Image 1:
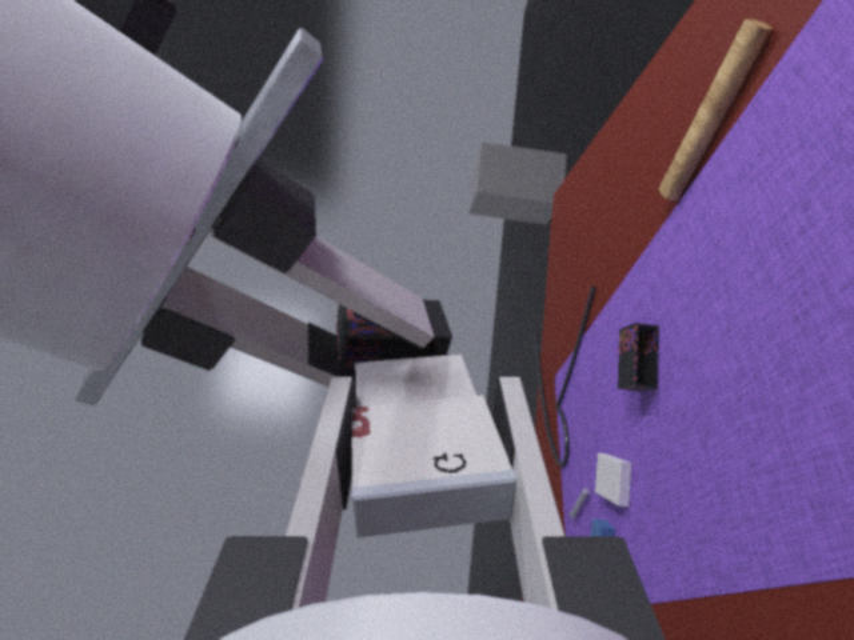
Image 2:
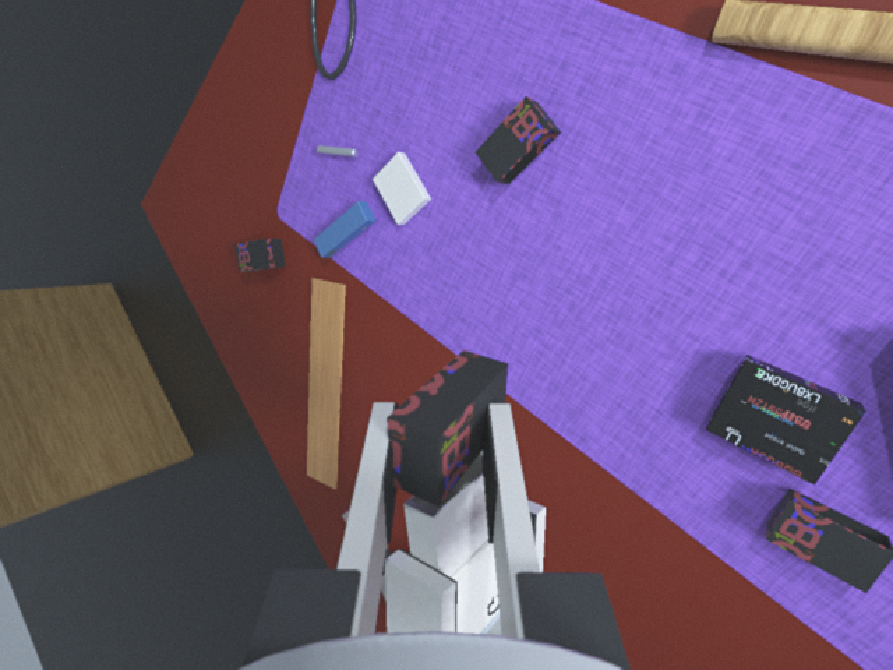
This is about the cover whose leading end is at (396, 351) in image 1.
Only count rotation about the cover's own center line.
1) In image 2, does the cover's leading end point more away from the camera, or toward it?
Away
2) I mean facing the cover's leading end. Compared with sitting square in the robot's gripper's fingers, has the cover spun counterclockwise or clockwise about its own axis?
Counterclockwise
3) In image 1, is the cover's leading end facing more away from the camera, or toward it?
Toward
